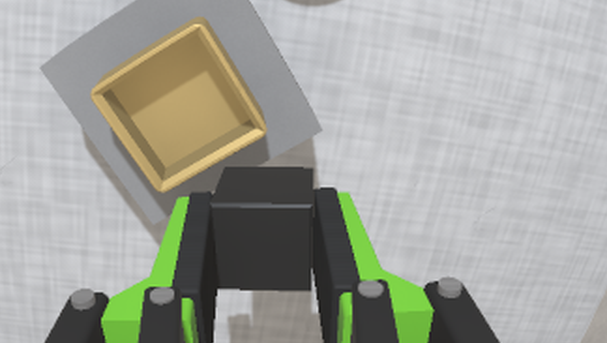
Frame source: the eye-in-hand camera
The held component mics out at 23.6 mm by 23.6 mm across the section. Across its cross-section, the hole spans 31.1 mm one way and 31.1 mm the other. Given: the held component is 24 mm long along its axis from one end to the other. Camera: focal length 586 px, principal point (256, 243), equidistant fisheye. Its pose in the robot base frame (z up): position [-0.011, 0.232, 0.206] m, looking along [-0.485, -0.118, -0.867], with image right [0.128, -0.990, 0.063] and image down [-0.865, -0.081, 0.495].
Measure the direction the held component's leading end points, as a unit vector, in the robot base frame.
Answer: [0.00, -0.16, -0.99]

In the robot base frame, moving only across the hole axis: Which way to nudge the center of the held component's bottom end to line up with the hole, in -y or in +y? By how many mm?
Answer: +y, 27.2 mm

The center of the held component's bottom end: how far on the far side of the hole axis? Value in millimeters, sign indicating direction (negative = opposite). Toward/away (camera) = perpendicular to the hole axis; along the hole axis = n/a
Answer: 24.3

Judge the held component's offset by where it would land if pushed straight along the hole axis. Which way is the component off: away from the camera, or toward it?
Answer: away

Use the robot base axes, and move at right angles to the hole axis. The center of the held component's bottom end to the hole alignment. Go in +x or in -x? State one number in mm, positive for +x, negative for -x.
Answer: 20.8

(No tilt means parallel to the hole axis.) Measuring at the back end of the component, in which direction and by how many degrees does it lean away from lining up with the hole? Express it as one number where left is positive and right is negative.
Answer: +9°

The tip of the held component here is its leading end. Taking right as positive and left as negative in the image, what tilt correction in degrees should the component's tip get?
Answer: -9°

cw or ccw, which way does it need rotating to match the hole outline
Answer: ccw

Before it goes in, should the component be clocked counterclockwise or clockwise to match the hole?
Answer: counterclockwise

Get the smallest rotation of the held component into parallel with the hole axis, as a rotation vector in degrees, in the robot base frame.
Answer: [9, 0, 0]

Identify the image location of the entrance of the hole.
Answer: (178, 112)

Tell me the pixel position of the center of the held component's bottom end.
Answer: (270, 206)

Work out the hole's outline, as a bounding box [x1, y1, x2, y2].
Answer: [100, 35, 256, 184]

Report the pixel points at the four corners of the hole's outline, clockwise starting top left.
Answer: (100, 95), (197, 35), (256, 130), (162, 184)

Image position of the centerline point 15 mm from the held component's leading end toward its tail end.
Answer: (265, 231)

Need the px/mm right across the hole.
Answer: 3.7

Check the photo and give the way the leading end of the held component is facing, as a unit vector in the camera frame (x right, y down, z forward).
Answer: [0.10, -0.48, 0.87]

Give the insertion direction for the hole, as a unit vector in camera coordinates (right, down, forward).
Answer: [-0.06, -0.49, 0.87]

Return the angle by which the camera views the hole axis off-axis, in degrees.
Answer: 17°

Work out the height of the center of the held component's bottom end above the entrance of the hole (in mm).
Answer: 10.9 mm

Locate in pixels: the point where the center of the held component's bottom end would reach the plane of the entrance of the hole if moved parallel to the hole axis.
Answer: (267, 189)
